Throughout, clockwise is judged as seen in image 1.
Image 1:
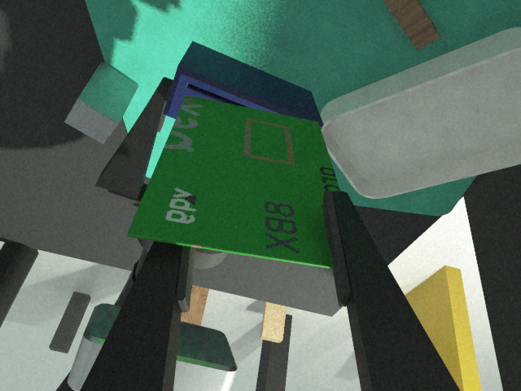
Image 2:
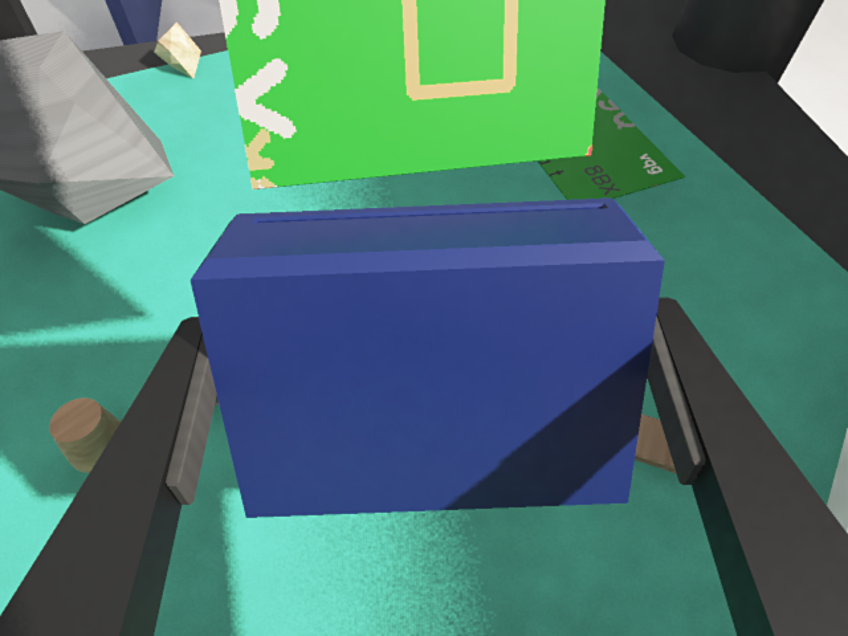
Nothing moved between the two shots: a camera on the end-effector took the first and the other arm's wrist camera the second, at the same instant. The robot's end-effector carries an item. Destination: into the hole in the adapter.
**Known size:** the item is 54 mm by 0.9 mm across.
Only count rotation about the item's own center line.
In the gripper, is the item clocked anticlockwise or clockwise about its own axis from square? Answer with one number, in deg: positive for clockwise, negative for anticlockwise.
14
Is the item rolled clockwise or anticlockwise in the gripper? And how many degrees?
clockwise, 14°
